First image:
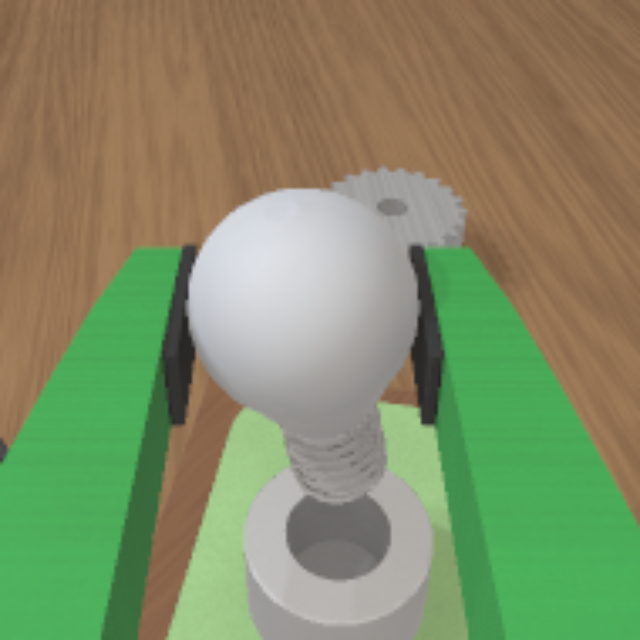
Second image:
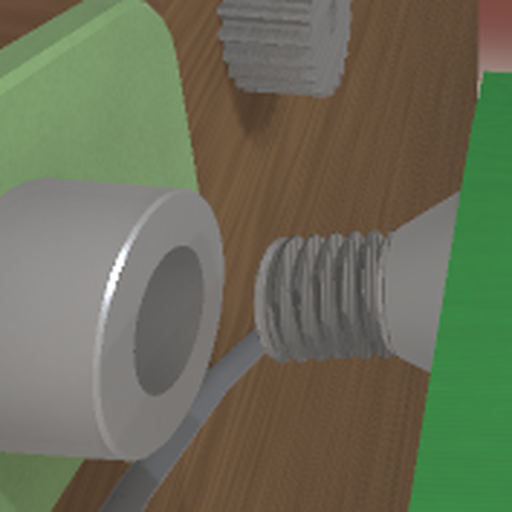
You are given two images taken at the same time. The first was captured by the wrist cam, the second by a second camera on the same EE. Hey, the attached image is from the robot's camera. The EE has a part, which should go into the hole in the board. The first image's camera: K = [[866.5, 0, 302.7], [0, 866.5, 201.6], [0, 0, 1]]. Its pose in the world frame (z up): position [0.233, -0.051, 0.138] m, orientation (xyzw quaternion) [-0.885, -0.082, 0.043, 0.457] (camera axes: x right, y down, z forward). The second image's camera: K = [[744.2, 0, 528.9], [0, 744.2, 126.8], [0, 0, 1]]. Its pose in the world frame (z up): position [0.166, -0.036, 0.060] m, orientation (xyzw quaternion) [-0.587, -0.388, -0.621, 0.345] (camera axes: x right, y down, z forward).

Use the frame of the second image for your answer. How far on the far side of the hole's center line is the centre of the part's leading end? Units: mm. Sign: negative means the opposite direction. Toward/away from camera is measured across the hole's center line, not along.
2

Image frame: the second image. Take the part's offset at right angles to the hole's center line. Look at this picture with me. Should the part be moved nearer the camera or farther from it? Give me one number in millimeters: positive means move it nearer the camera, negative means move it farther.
+2 mm

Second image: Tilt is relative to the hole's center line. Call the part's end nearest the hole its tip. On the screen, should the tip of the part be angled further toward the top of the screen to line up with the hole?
Yes

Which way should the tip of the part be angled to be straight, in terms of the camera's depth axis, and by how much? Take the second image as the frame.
Toward the camera, 7°

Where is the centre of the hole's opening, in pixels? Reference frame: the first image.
(338, 531)

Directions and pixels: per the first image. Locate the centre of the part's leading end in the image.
(340, 464)

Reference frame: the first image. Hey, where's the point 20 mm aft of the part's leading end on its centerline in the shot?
(317, 366)

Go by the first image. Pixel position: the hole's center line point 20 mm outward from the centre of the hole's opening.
(341, 442)

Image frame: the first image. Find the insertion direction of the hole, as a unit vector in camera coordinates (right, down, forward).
[0.00, 0.81, 0.58]

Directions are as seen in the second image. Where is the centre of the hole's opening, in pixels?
(172, 318)

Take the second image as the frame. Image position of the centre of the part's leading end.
(279, 298)

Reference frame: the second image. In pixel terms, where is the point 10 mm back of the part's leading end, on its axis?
(367, 293)

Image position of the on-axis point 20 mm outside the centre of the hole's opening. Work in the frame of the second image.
(359, 332)

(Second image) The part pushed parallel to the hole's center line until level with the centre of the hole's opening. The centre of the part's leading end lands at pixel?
(187, 291)

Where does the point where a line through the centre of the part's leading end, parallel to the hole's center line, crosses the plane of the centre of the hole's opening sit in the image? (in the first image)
(339, 508)
